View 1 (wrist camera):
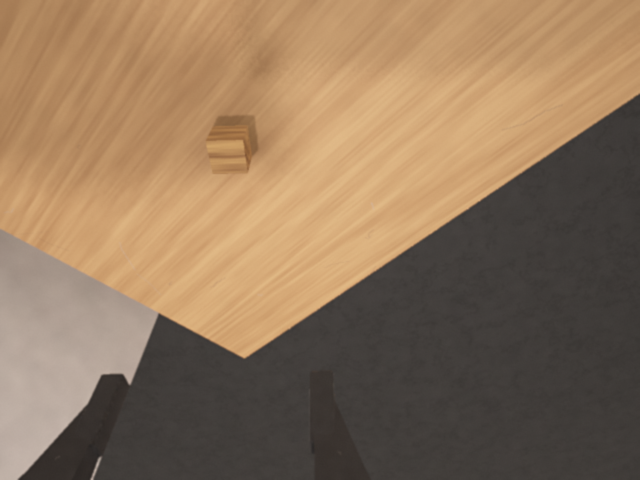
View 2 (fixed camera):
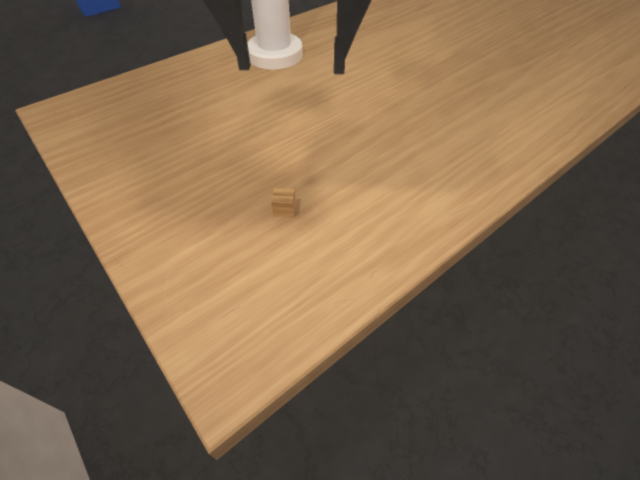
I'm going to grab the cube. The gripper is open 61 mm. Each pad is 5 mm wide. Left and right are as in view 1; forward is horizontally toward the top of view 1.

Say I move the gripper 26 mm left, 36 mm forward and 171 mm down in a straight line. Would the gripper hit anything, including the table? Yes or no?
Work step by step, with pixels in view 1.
Path of the gripper's tip: (219, 378) to (218, 99)
Height above the table: 162 mm to -9 mm
After 169 mm, a finger hits the table at (279, 101).
Answer: Yes
